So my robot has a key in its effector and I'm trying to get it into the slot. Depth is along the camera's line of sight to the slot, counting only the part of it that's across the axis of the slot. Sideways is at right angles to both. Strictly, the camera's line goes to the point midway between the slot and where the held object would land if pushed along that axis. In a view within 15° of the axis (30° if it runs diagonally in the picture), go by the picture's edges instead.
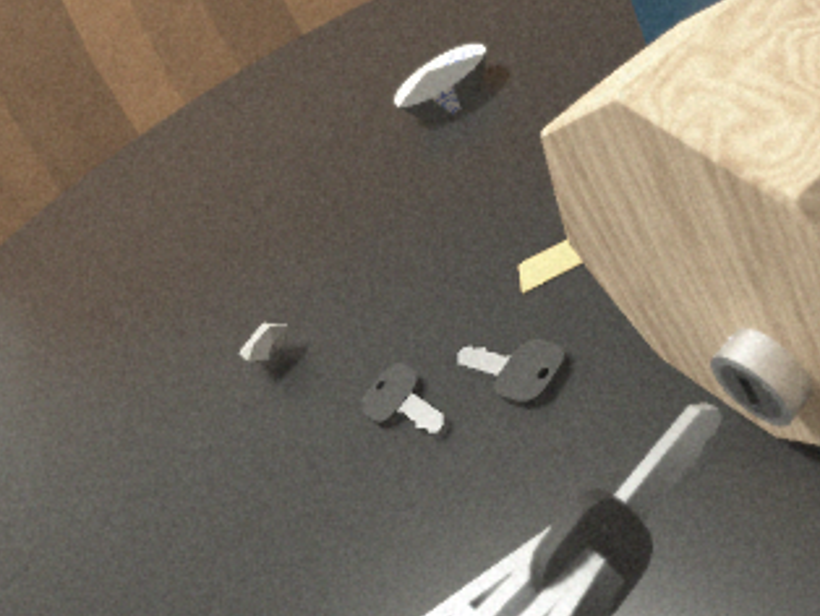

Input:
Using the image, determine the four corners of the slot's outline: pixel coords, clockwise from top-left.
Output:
x=736, y=374, x=749, y=380, x=764, y=409, x=751, y=404

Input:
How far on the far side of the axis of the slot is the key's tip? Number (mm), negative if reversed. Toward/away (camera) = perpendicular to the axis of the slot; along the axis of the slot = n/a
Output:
-6

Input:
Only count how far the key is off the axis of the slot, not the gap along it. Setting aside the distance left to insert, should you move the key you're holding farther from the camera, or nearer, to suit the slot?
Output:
Farther

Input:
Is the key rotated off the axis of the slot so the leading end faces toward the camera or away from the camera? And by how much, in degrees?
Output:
1° away

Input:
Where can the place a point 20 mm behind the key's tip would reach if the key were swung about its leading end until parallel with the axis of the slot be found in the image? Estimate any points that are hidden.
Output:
x=644, y=499

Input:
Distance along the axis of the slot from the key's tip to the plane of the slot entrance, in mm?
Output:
9 mm

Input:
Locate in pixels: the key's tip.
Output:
x=714, y=410

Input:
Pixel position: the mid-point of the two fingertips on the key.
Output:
x=589, y=550

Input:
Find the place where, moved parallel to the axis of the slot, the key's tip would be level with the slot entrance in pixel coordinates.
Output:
x=744, y=372

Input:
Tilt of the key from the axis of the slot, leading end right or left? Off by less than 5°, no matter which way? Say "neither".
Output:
neither

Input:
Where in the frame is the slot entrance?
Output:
x=750, y=392

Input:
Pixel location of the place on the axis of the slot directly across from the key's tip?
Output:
x=721, y=429

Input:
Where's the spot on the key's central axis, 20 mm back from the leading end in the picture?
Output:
x=642, y=498

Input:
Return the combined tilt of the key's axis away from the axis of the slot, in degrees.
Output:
1
